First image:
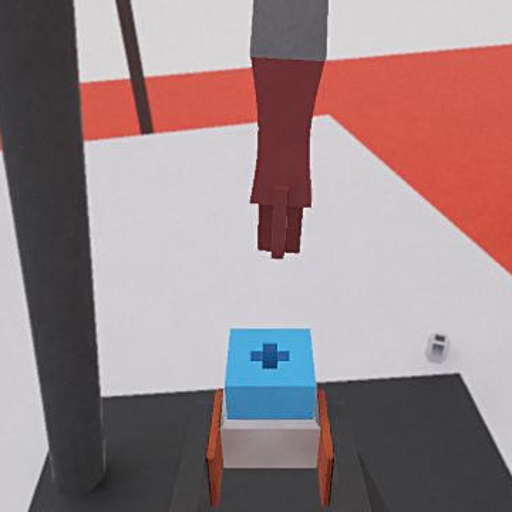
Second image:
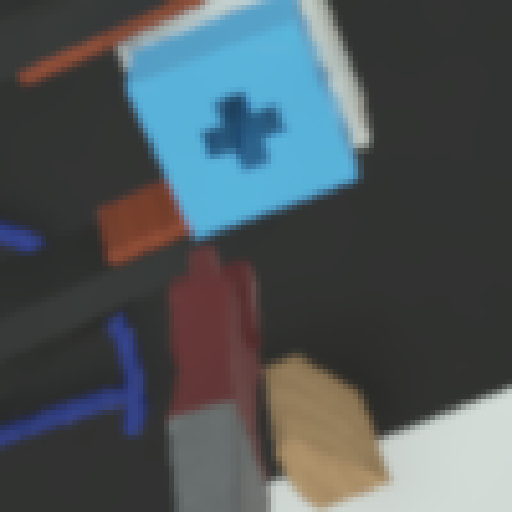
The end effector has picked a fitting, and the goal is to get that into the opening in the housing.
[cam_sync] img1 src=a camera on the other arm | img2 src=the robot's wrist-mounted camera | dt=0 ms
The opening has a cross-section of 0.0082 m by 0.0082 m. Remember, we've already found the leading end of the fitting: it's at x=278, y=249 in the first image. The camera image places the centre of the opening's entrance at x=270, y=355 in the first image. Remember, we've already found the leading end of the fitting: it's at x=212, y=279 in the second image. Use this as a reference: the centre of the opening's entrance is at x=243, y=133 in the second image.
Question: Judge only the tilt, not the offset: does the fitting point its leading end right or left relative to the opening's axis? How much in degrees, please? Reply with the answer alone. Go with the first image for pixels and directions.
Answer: 2 degrees left
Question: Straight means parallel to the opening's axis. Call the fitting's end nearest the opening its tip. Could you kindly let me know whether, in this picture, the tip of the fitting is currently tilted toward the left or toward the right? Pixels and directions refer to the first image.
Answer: The tip is tilted toward the left.
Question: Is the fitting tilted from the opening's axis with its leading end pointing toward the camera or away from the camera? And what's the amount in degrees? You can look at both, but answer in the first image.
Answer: 1 degree toward
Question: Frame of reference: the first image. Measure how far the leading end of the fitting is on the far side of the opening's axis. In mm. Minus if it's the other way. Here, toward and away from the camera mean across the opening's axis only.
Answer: -4
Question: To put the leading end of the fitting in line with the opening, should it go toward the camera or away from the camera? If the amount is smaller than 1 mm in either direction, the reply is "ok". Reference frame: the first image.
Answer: Away
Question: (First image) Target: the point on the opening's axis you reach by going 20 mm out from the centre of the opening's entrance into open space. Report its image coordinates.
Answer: x=270, y=275
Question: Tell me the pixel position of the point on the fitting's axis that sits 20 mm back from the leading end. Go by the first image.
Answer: x=285, y=126
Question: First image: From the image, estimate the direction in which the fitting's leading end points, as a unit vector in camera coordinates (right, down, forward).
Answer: [-0.03, 0.77, 0.63]
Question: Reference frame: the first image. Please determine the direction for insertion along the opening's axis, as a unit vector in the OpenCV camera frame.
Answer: [0.00, 0.76, 0.65]
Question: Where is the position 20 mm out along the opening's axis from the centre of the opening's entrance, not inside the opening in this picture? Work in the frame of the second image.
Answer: x=243, y=216
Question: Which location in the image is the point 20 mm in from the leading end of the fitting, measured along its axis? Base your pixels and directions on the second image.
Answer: x=217, y=399
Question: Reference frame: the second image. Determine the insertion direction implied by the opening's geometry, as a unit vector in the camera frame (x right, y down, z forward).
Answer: [0.02, -0.52, 0.86]
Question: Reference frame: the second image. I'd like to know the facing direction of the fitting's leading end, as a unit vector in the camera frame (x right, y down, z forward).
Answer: [-0.02, -0.54, 0.84]
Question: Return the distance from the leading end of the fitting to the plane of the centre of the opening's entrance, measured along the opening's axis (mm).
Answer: 27
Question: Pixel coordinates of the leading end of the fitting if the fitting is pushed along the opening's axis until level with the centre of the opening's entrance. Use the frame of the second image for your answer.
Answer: x=216, y=157
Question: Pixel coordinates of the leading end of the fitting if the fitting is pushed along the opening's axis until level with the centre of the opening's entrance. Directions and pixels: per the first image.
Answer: x=277, y=366
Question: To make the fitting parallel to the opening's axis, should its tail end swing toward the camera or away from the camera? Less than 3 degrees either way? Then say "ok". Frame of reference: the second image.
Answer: ok
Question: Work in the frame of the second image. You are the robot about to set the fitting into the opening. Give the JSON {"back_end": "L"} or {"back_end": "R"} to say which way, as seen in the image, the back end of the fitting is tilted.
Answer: {"back_end": "R"}
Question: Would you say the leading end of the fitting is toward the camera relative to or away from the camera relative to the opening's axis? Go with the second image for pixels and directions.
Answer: Away
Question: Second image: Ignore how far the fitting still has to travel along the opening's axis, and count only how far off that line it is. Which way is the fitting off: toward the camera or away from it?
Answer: Away from the camera, 3 mm.
